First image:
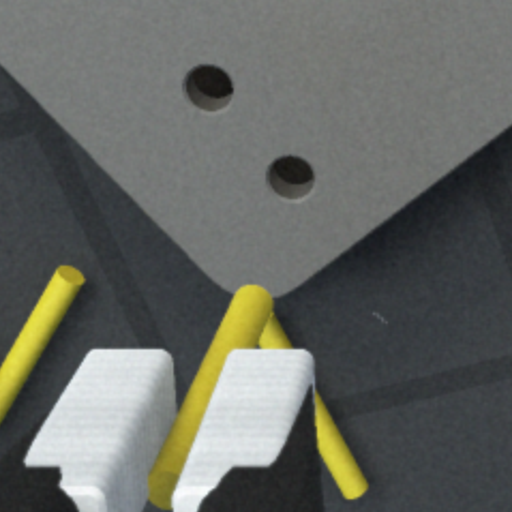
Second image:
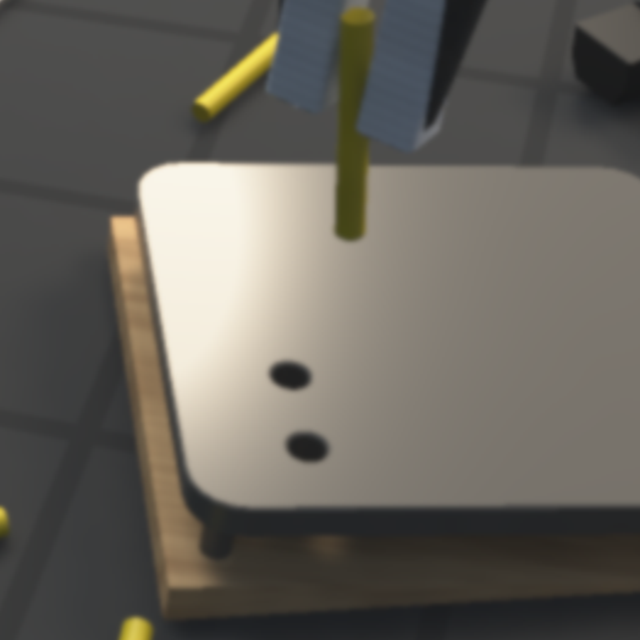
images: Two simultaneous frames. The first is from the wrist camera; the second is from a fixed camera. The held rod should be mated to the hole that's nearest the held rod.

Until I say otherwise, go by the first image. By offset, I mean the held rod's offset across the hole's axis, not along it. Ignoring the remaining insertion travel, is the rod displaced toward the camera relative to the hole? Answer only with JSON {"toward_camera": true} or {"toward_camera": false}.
{"toward_camera": true}
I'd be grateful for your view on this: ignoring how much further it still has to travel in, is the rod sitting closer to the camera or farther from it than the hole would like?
closer
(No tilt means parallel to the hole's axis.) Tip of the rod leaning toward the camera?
Yes
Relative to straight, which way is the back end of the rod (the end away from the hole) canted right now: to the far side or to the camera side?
Far side
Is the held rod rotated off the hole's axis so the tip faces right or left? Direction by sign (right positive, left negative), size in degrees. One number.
4.7
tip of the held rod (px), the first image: (253, 302)
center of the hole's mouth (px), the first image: (291, 179)
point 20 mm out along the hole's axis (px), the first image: (274, 241)
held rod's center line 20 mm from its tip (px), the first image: (207, 402)
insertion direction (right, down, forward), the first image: [0.00, -0.47, 0.88]
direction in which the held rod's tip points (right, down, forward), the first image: [0.10, -0.51, 0.85]
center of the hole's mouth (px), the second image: (307, 446)
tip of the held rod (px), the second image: (349, 232)
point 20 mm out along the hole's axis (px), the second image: (326, 342)
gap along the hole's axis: 39.0 mm
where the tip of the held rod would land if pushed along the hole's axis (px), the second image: (311, 442)
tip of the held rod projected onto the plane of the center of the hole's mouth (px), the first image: (290, 170)
